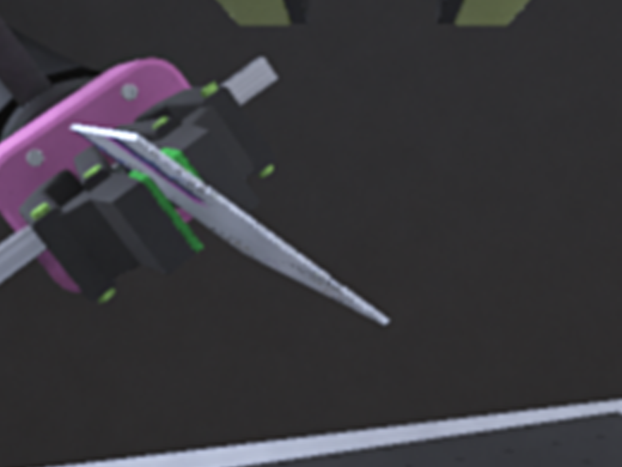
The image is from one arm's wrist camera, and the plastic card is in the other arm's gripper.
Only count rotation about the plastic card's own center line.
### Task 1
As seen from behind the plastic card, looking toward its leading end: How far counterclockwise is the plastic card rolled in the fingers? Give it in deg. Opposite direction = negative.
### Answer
-17

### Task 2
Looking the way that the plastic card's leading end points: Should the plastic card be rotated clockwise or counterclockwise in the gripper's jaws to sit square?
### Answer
counterclockwise

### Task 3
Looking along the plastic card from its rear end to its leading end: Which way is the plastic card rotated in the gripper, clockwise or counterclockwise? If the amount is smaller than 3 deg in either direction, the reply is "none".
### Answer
clockwise

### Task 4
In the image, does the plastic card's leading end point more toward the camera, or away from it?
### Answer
toward

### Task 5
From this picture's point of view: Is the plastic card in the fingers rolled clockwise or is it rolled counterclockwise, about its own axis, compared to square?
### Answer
counterclockwise
